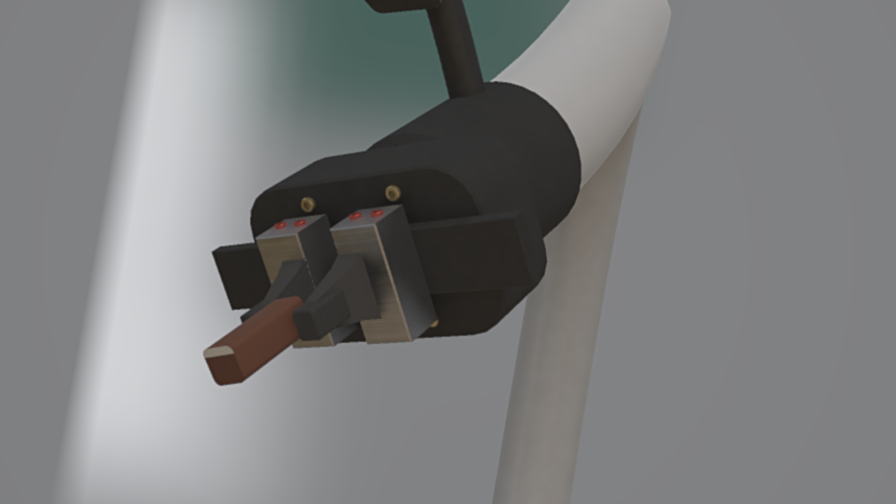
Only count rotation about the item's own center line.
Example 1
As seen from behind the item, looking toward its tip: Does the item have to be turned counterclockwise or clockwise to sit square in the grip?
Counterclockwise
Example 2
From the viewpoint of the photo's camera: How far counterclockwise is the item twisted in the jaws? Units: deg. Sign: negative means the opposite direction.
5
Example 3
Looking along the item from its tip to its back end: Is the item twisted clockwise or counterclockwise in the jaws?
Counterclockwise
